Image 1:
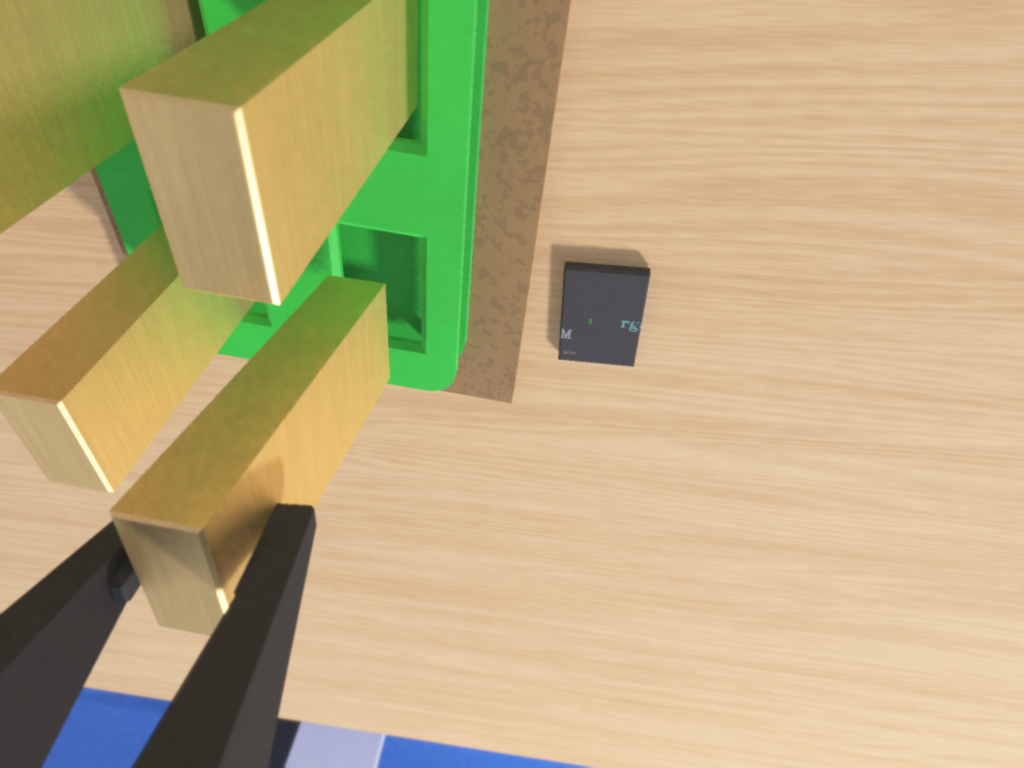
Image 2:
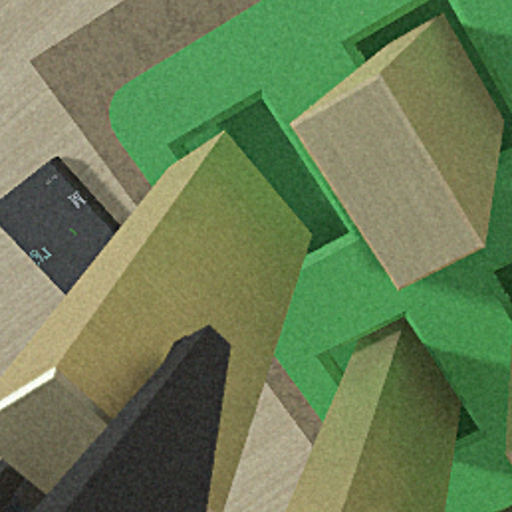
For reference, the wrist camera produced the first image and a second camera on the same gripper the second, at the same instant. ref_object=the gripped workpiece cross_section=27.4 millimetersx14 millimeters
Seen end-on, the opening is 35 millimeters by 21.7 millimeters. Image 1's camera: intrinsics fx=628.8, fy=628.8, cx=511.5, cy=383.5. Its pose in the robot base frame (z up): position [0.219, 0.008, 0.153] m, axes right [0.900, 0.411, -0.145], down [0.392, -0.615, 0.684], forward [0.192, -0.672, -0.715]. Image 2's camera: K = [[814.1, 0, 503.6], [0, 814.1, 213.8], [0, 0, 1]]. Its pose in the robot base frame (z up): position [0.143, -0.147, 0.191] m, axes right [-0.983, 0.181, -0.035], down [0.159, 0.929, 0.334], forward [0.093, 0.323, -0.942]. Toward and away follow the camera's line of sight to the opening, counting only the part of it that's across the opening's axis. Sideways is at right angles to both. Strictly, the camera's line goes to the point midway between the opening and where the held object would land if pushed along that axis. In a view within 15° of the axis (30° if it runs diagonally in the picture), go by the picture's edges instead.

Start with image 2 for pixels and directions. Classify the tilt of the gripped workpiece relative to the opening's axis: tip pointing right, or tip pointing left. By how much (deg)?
6° left
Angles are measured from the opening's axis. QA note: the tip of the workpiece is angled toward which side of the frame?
Left
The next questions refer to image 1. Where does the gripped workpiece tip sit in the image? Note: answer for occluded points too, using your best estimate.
(361, 327)
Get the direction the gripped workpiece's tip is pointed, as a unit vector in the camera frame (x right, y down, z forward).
[0.17, -0.57, 0.80]
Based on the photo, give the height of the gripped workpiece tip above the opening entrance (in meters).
0.0127
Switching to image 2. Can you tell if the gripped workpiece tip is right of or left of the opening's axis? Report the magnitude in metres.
0.0002 m left
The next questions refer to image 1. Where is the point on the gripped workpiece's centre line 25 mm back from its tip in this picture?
(320, 384)
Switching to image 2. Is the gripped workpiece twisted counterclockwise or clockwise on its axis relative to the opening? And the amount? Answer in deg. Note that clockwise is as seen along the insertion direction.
3° counterclockwise
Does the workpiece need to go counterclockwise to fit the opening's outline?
No
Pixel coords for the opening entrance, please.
(264, 192)
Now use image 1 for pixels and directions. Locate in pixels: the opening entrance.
(379, 291)
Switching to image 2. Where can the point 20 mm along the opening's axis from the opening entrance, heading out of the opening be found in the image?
(232, 223)
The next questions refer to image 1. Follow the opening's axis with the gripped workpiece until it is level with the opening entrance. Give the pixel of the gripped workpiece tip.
(376, 297)
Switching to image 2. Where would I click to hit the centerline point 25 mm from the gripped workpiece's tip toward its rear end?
(211, 259)
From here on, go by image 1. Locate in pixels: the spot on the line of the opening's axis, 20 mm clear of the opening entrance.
(355, 340)
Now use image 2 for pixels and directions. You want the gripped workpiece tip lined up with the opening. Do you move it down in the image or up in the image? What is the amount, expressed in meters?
0.0024 m down
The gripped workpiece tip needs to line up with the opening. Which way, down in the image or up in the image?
down
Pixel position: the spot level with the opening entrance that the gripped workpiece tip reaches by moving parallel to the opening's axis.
(262, 182)
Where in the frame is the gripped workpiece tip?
(243, 200)
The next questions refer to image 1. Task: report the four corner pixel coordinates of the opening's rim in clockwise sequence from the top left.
(333, 226), (420, 240), (420, 348), (345, 335)
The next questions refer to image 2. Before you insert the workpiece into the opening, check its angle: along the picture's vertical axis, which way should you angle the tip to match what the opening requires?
Down
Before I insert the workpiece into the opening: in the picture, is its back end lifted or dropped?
Dropped
